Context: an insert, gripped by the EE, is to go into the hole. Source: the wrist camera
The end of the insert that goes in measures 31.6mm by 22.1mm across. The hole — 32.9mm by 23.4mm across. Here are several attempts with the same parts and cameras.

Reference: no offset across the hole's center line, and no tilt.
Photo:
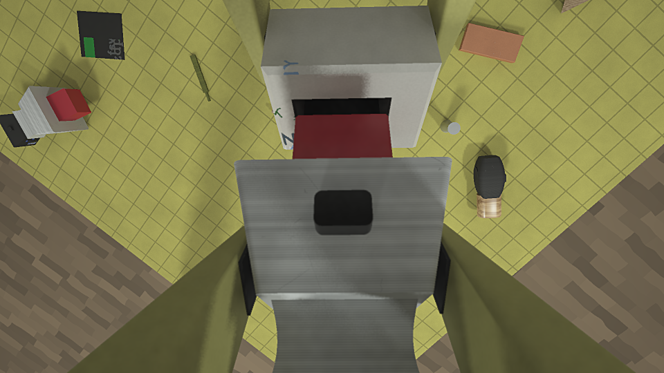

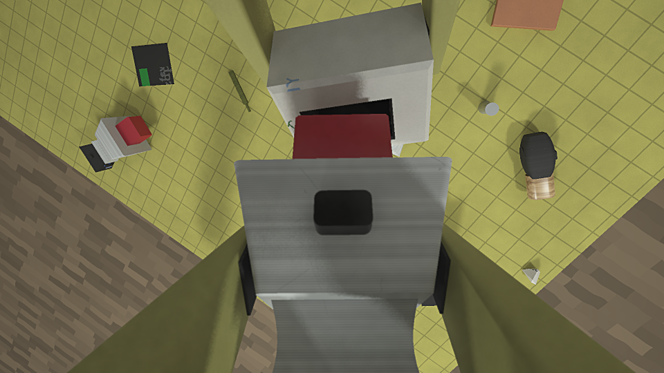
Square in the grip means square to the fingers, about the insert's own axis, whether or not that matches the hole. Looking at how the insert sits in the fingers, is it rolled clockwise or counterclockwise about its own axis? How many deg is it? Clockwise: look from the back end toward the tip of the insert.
0°

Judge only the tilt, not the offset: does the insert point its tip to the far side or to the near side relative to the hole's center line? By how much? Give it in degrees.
1° to the far side

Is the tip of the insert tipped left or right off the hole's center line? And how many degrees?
0°

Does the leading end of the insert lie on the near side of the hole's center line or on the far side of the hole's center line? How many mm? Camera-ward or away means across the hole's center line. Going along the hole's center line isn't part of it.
7 mm to the near side

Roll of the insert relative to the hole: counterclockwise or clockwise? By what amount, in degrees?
10° clockwise
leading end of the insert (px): (342, 133)
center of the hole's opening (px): (350, 126)
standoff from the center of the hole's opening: 9 mm

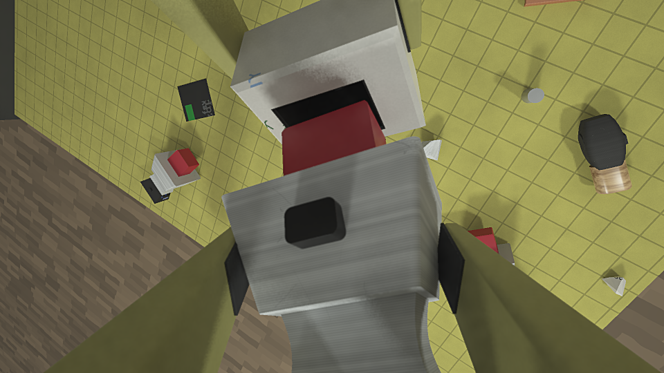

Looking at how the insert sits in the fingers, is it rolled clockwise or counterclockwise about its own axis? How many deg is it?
21° counterclockwise

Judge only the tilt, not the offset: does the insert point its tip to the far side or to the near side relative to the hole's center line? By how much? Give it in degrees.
5° to the near side

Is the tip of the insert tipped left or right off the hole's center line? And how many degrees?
7° left

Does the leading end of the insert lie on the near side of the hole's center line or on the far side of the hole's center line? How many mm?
2 mm to the far side

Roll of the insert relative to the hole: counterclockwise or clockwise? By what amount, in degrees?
0°
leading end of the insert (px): (334, 131)
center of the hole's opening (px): (330, 119)
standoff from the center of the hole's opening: 4 mm

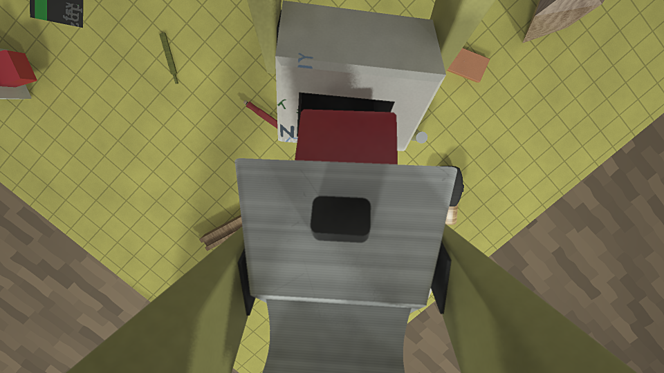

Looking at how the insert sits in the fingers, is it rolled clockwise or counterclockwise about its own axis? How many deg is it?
0°

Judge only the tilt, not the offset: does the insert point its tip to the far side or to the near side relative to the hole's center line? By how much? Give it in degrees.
4° to the near side

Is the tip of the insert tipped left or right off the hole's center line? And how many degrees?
4° right

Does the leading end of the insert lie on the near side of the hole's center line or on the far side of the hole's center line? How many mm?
5 mm to the near side

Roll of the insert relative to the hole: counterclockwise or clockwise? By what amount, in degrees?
9° counterclockwise
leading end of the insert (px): (348, 129)
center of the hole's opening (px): (342, 120)
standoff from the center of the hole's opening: 9 mm

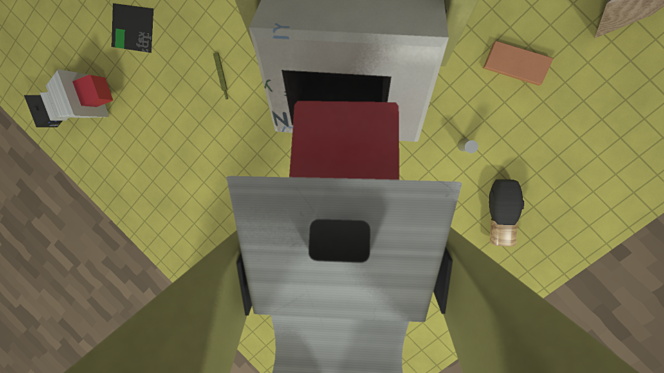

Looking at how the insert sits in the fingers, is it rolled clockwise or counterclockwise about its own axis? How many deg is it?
1° counterclockwise

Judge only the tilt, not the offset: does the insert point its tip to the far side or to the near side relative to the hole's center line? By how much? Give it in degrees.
19° to the near side

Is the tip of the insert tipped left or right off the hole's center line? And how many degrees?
5° left

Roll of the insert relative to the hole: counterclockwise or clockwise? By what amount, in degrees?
0°
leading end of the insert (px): (346, 116)
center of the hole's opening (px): (336, 103)
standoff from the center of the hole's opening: 6 mm

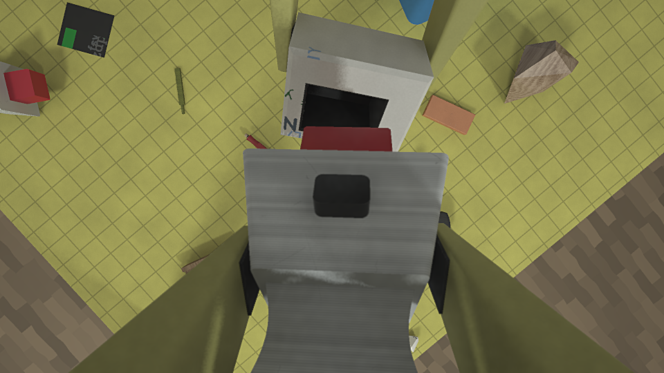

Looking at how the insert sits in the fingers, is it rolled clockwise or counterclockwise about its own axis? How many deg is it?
0°

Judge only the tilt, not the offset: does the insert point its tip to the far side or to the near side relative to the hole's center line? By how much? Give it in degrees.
0°

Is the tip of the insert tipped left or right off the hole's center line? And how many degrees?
1° right

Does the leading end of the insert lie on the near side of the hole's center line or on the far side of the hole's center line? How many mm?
0 mm

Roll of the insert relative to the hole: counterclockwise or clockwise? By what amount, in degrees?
13° counterclockwise
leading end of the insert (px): (347, 148)
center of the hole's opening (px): (341, 115)
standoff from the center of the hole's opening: 21 mm
